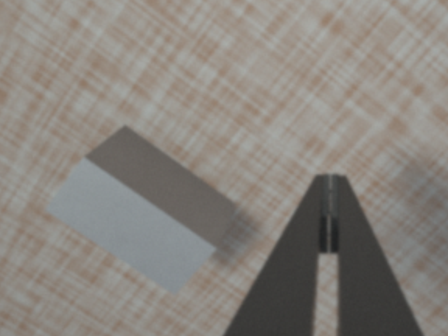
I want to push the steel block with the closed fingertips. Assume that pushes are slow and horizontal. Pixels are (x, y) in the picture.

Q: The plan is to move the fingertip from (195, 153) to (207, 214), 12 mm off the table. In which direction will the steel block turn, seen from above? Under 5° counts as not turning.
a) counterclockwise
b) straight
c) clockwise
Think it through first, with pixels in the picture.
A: In the picture, it goes mostly down.
The center of mass is at (149, 206). Projected to the push's height, it's at (153, 200).
The push's line passes right of the center of mass.
Pushing down, right of the center of mass, turns it clockwise.
Answer: c
